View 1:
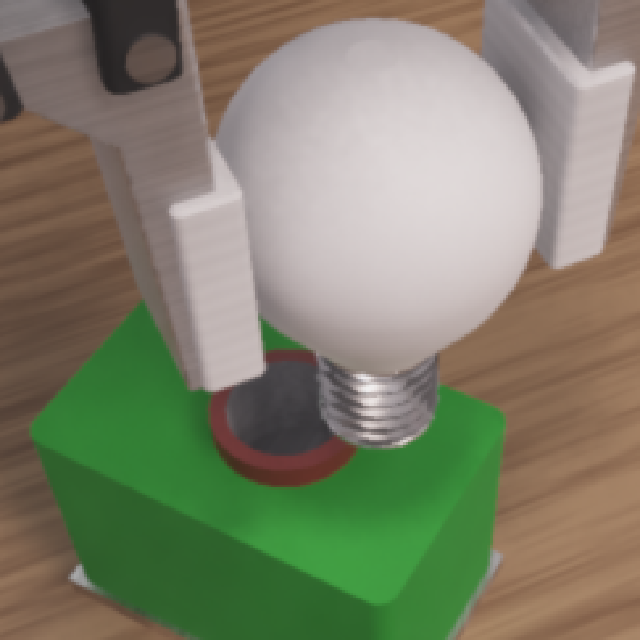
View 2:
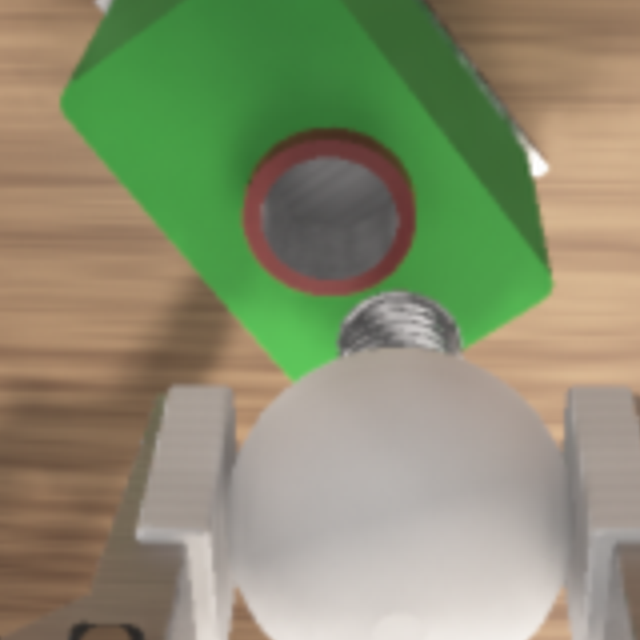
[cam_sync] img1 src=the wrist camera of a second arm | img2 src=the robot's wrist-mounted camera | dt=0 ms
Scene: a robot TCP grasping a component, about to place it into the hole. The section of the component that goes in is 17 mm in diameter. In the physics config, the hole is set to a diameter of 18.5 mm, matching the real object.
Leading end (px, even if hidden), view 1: [378, 405]
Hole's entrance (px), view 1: [286, 407]
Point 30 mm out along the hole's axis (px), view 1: [270, 267]
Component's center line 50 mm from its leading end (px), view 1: [373, 123]
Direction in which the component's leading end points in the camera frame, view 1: [0.00, 0.56, 0.83]
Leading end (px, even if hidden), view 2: [400, 342]
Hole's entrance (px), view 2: [329, 220]
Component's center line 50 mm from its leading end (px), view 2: [400, 580]
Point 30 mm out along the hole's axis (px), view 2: [319, 331]
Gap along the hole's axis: 10 mm
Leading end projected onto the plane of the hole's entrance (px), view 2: [400, 305]
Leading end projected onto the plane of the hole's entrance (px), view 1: [379, 448]

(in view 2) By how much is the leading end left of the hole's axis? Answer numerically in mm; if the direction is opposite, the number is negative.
-10

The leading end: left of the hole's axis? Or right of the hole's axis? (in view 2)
Right

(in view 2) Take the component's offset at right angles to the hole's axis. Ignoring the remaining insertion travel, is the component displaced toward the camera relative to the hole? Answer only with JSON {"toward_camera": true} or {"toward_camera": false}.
{"toward_camera": false}

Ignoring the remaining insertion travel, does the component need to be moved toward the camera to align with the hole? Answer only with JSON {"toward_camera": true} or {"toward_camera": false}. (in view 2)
{"toward_camera": true}

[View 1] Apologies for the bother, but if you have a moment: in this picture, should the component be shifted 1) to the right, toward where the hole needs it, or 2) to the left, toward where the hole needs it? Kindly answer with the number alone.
2
